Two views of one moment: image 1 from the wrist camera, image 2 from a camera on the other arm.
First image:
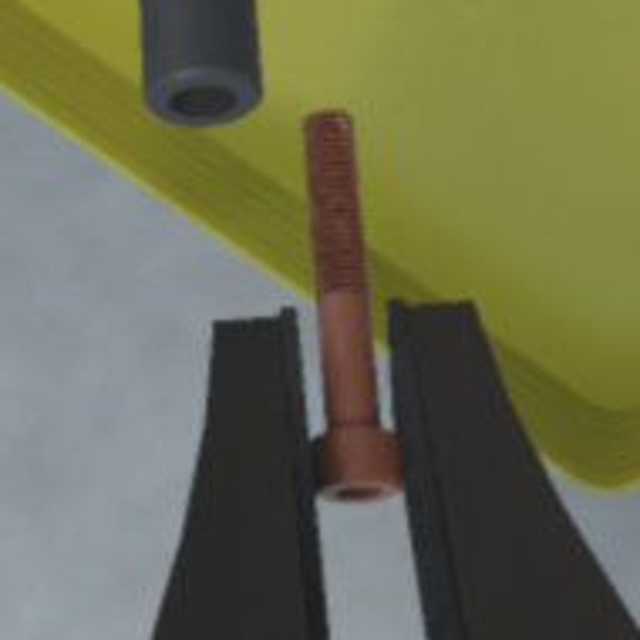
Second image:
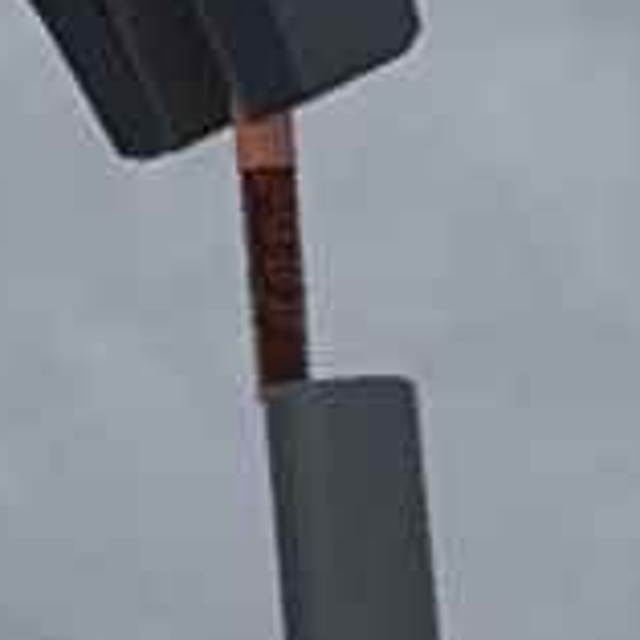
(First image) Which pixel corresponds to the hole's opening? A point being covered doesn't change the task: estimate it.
(203, 102)

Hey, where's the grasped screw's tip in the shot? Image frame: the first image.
(327, 119)

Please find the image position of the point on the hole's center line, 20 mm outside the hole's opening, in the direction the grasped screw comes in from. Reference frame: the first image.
(219, 360)

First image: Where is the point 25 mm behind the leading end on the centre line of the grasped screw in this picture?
(354, 444)

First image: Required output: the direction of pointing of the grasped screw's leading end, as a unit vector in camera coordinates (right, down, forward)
[-0.02, -0.87, 0.49]

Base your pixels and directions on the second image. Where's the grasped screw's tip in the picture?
(285, 402)

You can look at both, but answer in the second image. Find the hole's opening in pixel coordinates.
(338, 384)

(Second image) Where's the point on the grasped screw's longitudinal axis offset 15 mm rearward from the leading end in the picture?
(267, 165)

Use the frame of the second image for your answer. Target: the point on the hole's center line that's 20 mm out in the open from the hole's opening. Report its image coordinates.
(308, 47)

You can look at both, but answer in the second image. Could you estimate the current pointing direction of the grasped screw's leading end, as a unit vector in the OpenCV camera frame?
[0.07, 0.99, -0.09]

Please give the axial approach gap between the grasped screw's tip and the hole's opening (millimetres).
0 mm

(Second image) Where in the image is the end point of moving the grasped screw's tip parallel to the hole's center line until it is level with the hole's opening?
(286, 404)

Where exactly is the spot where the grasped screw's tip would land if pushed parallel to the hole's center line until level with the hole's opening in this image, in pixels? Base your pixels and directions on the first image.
(327, 117)

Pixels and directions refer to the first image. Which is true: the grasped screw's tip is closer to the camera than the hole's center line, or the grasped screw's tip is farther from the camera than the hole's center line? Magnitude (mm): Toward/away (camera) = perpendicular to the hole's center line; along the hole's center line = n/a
farther, 4 mm

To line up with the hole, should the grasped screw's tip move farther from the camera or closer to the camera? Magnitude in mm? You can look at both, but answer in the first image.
closer, 4 mm

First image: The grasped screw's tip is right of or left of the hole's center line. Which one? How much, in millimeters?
right, 9 mm

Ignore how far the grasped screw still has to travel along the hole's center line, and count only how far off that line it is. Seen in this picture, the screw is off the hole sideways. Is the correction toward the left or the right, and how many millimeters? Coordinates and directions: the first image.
Toward the left, 9 mm

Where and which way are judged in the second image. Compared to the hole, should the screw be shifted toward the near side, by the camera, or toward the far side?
Toward the near side, 9 mm.

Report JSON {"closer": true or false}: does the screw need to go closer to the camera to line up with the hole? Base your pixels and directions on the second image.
{"closer": true}

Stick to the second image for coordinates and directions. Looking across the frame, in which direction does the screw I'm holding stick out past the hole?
To the left.

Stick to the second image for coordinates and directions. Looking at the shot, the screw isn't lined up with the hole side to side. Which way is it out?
Left
